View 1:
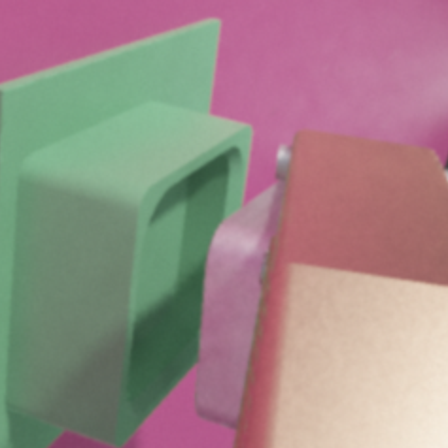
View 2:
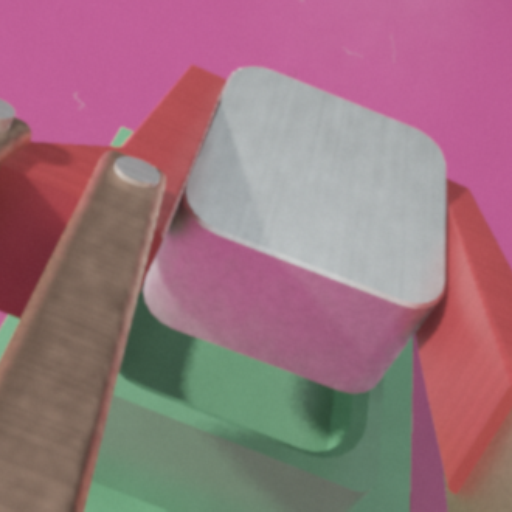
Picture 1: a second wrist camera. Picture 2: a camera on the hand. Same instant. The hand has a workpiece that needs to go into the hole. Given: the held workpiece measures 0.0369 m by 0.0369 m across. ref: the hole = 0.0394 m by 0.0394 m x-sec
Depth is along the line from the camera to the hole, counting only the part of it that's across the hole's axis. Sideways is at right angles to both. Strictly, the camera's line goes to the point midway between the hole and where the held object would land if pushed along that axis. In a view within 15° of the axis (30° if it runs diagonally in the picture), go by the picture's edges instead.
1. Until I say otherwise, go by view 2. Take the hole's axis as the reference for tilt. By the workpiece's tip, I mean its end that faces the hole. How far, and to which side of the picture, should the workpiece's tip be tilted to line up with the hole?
2.1° to the left
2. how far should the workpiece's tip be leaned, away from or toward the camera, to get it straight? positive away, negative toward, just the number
-3.4°
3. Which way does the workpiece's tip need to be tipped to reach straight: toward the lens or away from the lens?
Toward the lens, by 3.4°.
